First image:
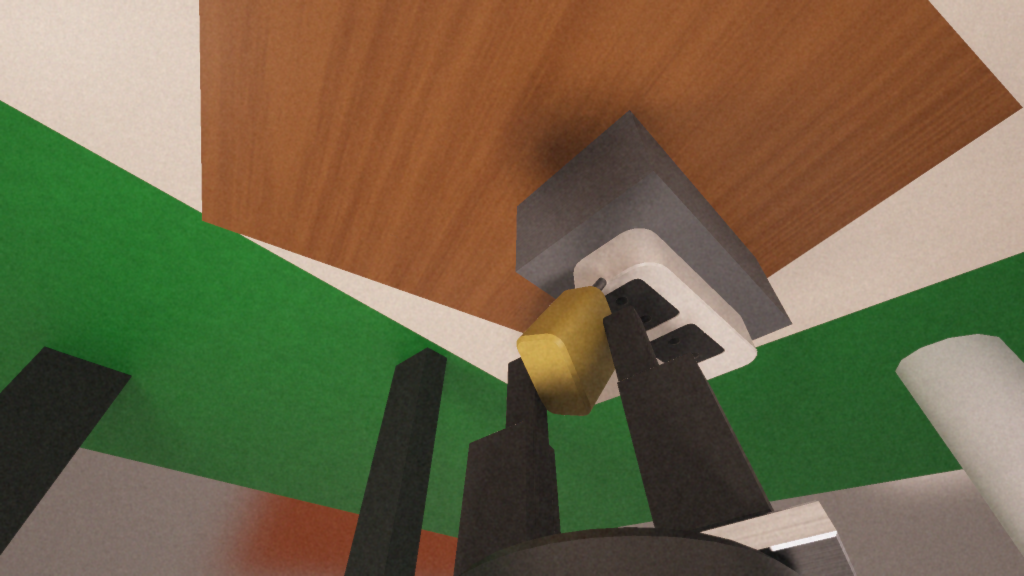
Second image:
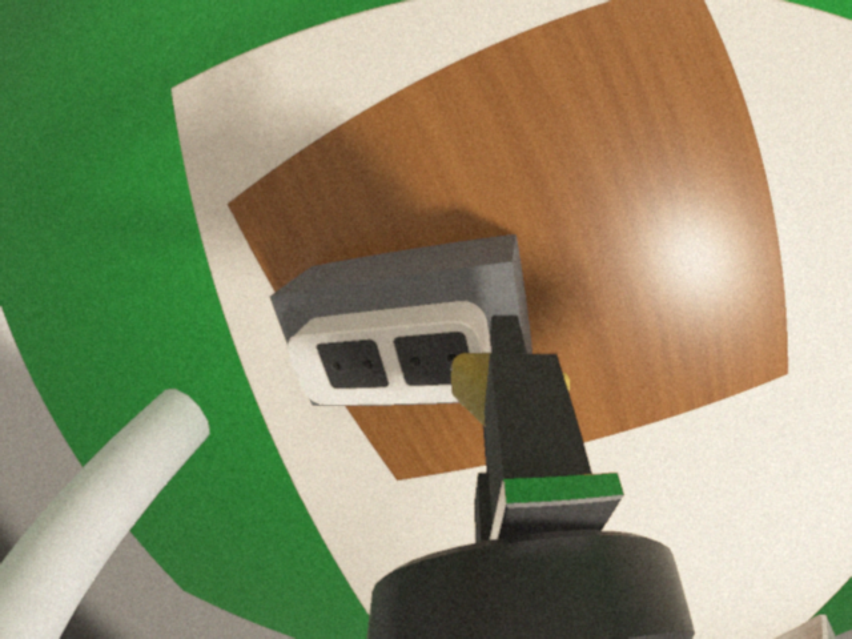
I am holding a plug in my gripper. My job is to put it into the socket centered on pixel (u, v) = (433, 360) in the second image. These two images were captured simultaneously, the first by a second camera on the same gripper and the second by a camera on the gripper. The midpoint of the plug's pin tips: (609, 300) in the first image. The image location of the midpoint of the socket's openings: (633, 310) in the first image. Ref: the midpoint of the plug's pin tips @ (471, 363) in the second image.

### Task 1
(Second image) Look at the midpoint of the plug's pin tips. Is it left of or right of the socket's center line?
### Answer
Right
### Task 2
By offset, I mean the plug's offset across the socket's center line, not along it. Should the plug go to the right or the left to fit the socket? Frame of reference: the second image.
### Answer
It should go to the left.
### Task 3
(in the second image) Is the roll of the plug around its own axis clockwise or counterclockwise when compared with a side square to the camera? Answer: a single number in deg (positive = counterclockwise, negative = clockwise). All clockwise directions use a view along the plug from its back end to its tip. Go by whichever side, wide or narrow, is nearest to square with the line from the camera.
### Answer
34
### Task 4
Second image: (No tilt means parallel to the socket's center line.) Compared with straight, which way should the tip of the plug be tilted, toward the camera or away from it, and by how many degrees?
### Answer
Toward the camera, 26°
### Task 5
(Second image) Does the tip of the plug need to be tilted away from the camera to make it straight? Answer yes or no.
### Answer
no
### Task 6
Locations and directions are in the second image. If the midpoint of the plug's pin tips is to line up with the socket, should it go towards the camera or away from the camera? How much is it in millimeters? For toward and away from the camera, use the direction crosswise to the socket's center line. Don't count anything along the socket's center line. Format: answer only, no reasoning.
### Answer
Away, 9.5 mm
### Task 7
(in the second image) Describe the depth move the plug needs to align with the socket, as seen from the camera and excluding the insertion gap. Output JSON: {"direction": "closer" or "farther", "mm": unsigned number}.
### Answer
{"direction": "farther", "mm": 9.5}
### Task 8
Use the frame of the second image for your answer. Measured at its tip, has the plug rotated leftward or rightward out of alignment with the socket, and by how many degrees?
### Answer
Leftward, 23°
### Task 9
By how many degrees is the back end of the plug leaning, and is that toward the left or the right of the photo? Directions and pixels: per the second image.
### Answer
23°, toward the right.
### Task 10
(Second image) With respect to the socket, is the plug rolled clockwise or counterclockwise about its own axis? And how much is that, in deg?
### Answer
Clockwise, 14 deg
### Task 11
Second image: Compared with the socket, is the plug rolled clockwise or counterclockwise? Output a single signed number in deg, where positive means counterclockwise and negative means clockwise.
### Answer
-14
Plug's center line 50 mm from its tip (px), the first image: (559, 367)
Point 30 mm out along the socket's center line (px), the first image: (646, 366)
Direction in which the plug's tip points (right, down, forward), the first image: [0.53, -0.44, 0.72]
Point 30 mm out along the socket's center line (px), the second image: (417, 397)
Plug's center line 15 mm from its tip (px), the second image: (484, 372)
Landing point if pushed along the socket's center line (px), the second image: (473, 357)
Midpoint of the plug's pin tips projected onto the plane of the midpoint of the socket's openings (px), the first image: (607, 291)
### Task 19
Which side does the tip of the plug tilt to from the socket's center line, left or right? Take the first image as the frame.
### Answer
Right
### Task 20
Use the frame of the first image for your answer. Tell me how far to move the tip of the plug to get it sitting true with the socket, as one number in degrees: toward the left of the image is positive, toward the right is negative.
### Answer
24°
